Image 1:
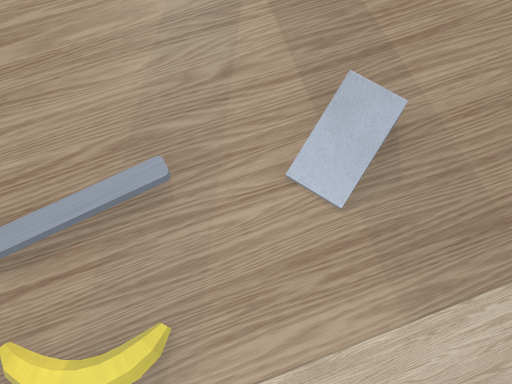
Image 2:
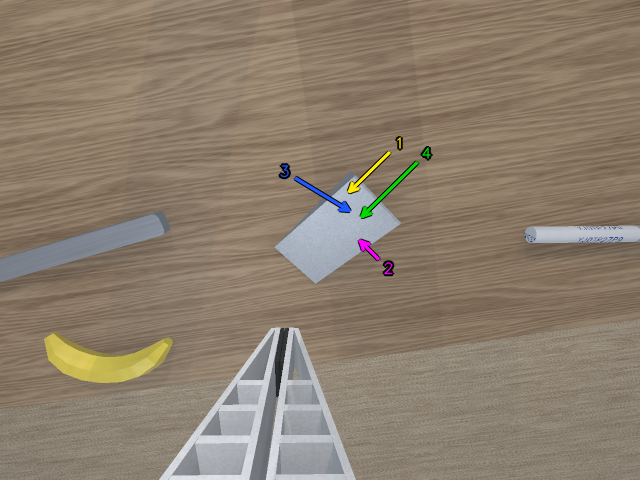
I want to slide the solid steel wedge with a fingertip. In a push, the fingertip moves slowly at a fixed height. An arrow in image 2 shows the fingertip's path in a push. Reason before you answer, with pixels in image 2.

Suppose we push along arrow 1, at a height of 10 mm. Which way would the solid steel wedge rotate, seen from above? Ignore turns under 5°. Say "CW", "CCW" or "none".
Center of mass: (343, 223)
Path: (389, 152) to (349, 191)
Looking along the push, its line passes 17 mm right of the center of mass.
Pushing on the right turns it counterclockwise.
Answer: CCW
